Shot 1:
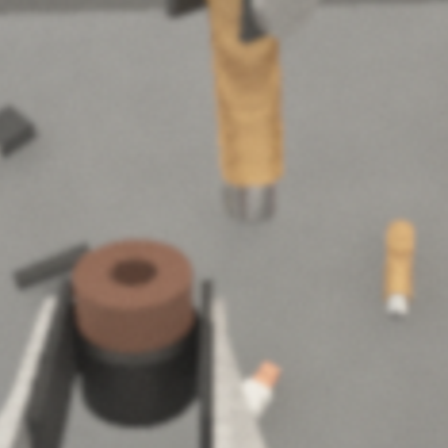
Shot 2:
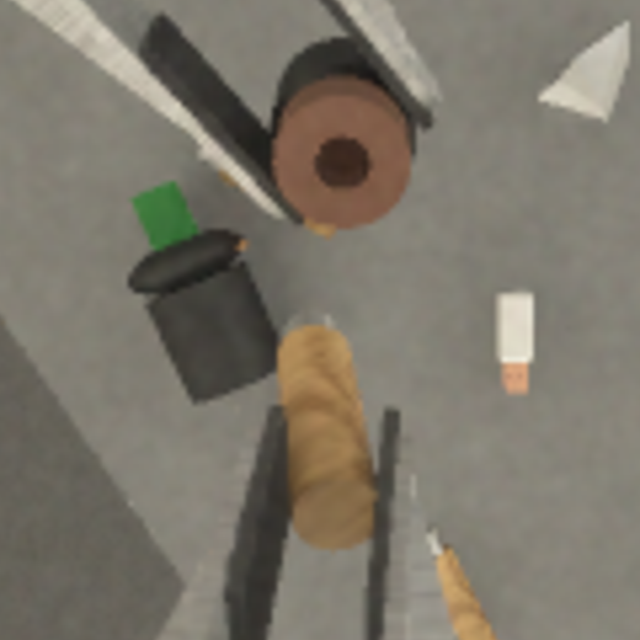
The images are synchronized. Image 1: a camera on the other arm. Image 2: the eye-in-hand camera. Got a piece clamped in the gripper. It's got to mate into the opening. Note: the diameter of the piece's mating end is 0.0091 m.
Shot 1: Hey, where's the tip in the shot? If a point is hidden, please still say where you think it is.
[255, 214]
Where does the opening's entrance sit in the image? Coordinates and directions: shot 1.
[133, 271]
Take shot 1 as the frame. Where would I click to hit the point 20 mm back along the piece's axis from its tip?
[250, 126]
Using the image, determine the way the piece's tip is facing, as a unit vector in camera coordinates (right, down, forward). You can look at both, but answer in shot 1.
[0.08, 0.86, 0.51]
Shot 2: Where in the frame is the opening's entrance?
[342, 164]
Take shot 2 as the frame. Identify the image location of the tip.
[310, 330]
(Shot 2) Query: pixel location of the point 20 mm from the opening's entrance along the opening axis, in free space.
[341, 211]
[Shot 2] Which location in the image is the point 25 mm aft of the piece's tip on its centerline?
[321, 404]
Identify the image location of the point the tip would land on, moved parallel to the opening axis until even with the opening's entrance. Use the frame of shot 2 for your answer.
[310, 329]
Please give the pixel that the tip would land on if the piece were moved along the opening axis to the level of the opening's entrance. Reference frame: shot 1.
[255, 216]
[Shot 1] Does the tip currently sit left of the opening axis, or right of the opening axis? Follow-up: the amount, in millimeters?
right, 25.1 mm
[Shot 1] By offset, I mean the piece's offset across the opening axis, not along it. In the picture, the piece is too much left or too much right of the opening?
Too much right
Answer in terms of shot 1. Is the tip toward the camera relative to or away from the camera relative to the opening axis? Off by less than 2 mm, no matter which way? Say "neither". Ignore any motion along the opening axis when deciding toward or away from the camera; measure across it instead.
away
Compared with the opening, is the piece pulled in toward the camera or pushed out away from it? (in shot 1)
Pushed out
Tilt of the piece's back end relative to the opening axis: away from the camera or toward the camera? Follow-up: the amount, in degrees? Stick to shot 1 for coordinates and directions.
away, 4°
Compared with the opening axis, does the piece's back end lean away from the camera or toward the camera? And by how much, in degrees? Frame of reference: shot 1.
away, 4°
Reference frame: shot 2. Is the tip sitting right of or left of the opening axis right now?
left
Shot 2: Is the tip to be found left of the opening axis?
yes
